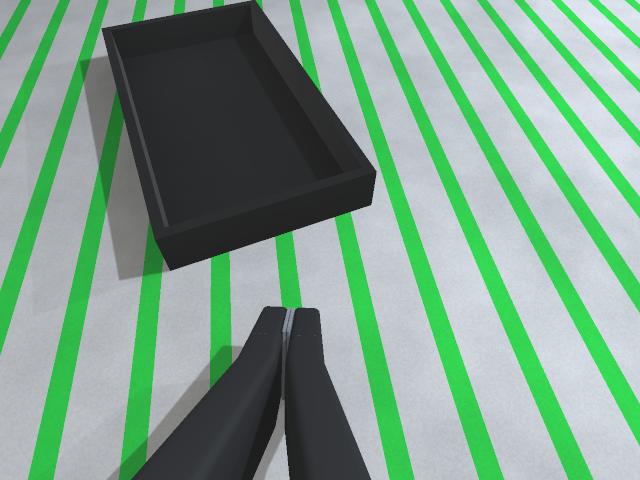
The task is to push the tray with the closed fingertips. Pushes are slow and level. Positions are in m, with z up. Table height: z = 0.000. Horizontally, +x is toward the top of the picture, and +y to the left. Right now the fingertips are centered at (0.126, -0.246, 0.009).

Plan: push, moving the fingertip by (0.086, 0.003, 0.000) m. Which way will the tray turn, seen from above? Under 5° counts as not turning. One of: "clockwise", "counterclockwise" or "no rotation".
counterclockwise

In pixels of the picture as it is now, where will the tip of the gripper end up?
(290, 147)
